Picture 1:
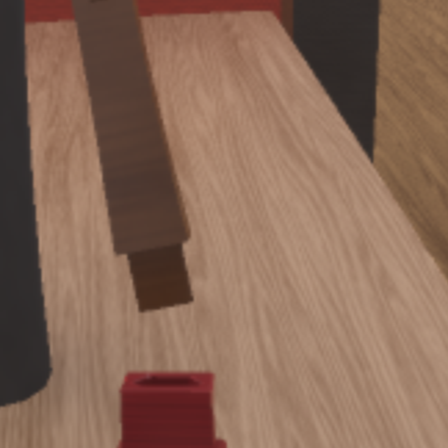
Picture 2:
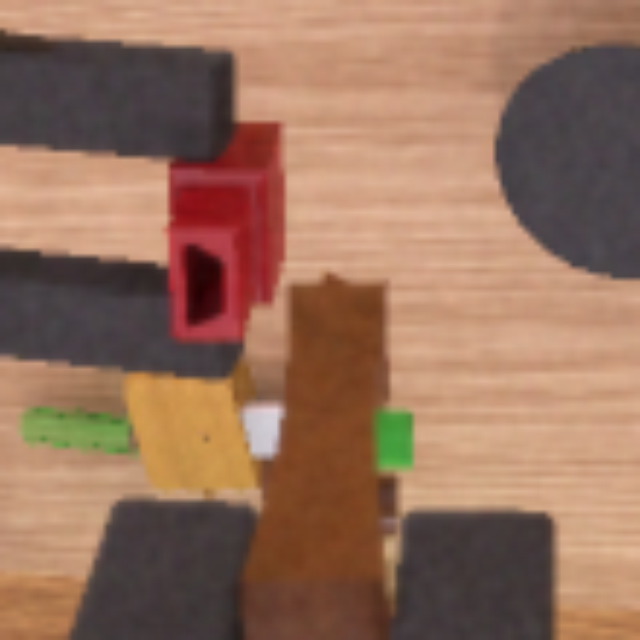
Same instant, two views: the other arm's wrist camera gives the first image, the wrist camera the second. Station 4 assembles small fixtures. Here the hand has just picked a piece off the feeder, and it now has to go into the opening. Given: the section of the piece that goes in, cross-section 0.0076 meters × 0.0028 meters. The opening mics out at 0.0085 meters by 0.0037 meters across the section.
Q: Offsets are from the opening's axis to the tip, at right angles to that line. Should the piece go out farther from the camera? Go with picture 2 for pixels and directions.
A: Yes
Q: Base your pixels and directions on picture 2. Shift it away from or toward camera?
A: Away
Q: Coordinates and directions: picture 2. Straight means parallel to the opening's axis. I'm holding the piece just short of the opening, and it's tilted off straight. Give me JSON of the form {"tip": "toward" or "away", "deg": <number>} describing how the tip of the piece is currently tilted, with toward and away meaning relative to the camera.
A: {"tip": "away", "deg": 11.9}
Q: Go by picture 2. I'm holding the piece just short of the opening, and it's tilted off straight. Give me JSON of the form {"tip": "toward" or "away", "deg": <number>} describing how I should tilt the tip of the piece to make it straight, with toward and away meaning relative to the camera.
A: {"tip": "toward", "deg": 11.9}
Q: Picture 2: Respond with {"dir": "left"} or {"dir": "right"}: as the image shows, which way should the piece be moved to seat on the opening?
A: {"dir": "left"}
